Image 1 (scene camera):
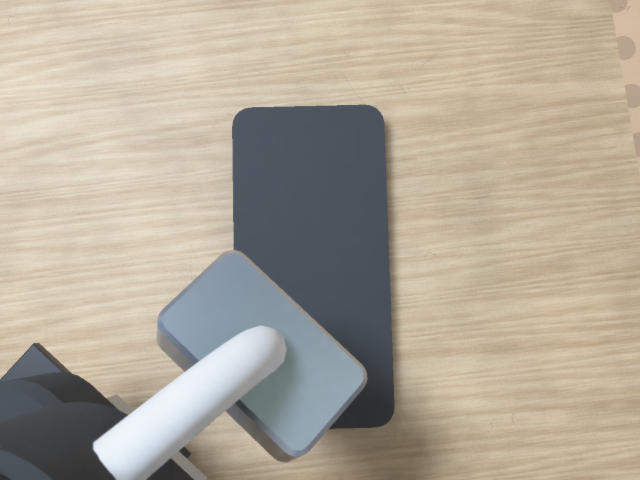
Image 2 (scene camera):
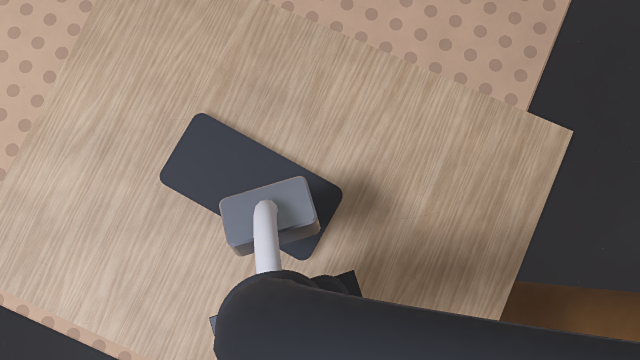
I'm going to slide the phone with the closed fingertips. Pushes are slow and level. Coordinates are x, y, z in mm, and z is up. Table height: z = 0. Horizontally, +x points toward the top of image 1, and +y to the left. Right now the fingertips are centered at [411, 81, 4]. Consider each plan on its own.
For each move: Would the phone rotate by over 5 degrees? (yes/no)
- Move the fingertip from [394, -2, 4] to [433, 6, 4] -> no
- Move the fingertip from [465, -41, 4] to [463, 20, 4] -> yes
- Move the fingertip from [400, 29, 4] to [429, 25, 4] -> no
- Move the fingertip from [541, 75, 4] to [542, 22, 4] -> yes
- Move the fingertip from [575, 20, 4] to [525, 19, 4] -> no
